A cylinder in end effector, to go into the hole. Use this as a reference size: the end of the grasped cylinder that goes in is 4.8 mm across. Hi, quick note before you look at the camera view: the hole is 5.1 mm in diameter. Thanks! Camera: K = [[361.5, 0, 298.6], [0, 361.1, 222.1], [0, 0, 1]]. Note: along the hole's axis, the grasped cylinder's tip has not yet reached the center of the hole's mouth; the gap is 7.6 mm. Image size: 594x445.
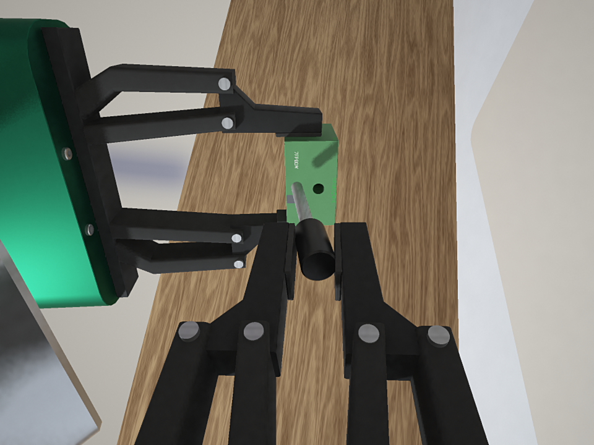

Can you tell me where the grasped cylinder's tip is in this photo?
(296, 187)
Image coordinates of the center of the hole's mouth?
(318, 188)
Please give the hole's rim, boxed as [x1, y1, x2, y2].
[312, 183, 324, 194]
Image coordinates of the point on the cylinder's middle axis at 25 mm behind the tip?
(304, 213)
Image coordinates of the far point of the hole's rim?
(319, 194)
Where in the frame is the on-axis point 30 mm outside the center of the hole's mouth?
(324, 219)
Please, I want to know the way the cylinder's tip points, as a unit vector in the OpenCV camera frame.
[-0.11, -0.47, 0.88]
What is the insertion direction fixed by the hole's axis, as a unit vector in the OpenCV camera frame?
[-0.02, -0.47, 0.88]
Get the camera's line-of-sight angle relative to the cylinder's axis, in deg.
23
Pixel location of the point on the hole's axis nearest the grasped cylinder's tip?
(319, 195)
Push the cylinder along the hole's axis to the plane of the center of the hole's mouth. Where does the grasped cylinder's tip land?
(296, 180)
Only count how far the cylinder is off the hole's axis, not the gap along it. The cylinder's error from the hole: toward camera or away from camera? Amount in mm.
Toward camera, 5.3 mm.
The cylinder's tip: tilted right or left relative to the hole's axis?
left
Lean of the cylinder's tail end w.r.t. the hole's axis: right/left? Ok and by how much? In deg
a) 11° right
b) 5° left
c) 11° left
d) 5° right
d
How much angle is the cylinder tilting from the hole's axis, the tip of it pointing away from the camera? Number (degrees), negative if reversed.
-1
